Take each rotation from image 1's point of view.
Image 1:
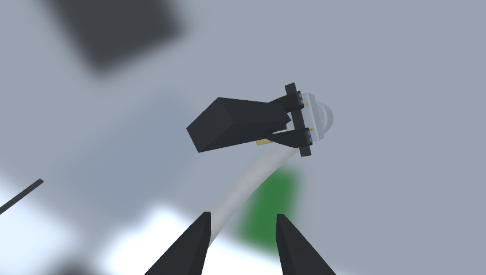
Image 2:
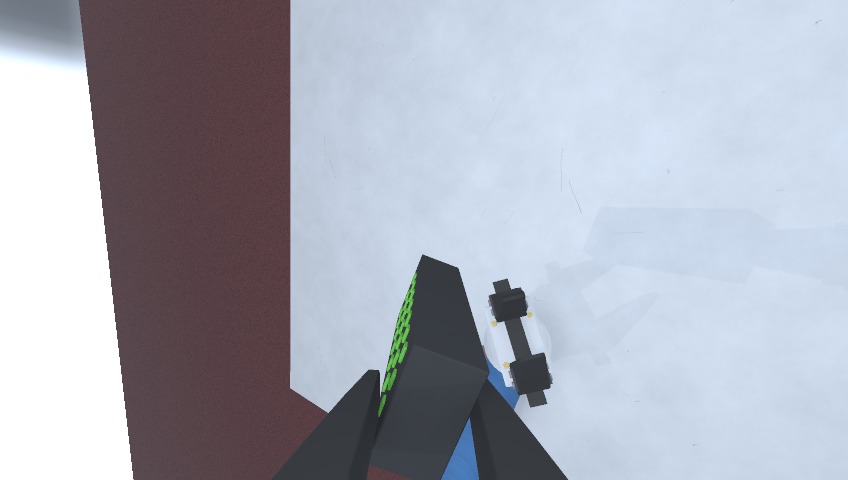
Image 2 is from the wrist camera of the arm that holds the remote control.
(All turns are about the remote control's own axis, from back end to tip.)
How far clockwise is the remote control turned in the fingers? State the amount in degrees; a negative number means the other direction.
-20

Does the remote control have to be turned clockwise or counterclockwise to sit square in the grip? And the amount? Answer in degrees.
20 deg clockwise
